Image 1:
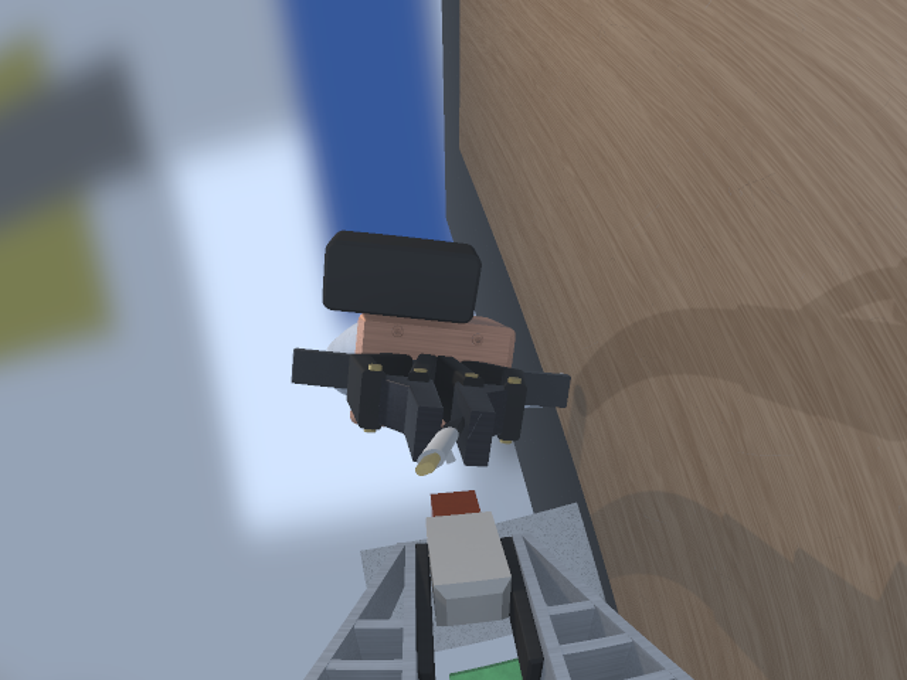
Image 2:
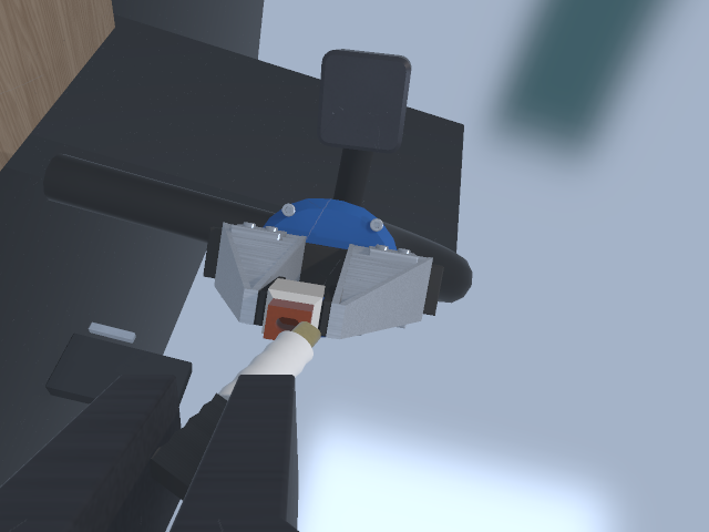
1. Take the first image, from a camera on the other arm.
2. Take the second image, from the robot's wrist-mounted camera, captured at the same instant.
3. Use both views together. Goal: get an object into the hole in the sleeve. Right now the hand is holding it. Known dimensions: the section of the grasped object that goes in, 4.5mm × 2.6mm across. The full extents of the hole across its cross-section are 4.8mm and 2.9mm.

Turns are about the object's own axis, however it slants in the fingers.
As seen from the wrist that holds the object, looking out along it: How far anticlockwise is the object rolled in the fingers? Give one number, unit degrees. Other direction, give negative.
-31
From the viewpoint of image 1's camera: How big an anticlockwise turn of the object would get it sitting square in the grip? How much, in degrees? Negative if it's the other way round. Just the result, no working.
-31
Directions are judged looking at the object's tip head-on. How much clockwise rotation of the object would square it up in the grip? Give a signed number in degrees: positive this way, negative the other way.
31
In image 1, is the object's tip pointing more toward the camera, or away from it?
Toward
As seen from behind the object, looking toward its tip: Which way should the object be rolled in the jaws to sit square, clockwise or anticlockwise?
Anticlockwise
